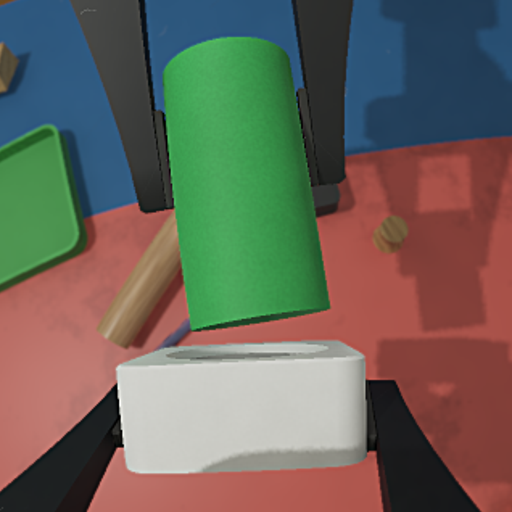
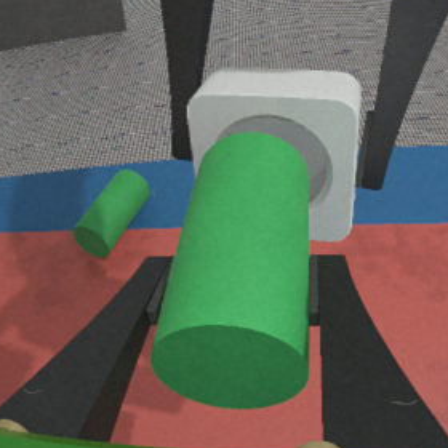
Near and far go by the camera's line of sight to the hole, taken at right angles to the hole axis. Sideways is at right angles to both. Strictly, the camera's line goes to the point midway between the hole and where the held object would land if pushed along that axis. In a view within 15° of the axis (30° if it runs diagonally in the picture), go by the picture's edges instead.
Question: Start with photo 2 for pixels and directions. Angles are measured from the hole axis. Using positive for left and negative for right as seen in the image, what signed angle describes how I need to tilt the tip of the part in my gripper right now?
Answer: -7.8°

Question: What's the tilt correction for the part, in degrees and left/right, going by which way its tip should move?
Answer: 7.8° right

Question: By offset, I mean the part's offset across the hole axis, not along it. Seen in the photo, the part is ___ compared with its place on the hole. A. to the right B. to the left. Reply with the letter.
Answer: B

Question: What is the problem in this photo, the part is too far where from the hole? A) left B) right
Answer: A
